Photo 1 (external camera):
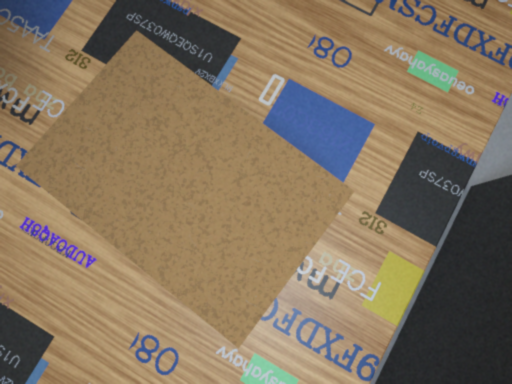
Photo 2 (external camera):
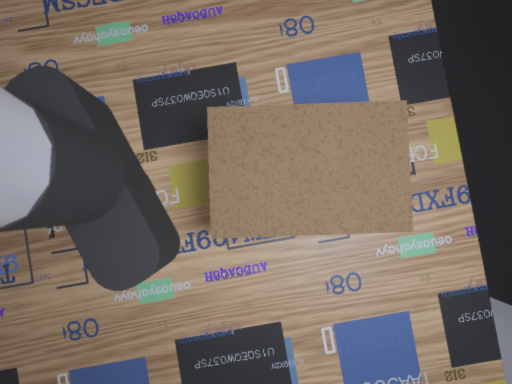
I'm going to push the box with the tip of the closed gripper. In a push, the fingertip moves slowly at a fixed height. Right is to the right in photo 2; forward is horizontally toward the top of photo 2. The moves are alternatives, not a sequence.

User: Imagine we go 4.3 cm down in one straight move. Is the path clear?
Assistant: Yes

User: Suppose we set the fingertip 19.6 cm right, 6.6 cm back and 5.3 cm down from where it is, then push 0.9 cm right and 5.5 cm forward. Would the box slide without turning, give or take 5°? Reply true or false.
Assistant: false

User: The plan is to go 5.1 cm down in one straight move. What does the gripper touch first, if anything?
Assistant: Nothing

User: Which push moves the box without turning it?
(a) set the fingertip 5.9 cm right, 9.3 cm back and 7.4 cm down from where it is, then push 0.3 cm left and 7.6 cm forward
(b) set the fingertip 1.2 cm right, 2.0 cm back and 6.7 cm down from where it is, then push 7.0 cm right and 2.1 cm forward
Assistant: (b)

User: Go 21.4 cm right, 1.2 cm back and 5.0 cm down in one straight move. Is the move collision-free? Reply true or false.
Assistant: false
